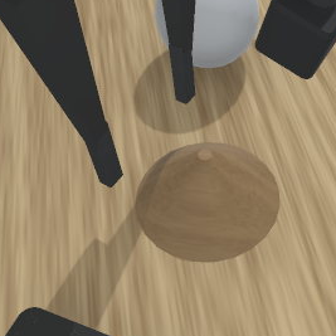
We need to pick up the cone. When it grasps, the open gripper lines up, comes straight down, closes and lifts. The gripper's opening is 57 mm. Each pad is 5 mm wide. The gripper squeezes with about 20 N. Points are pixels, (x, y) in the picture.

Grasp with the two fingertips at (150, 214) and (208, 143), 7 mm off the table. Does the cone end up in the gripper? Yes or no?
No
